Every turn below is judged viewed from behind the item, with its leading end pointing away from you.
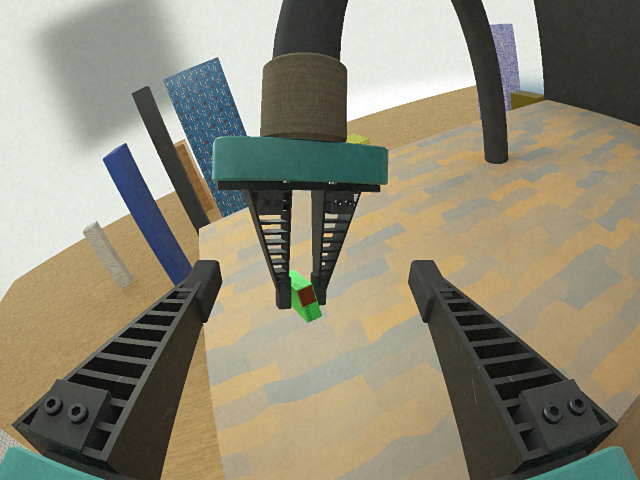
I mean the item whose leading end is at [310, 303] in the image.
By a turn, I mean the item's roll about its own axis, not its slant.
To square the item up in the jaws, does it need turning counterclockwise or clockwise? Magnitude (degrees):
19 degrees counterclockwise
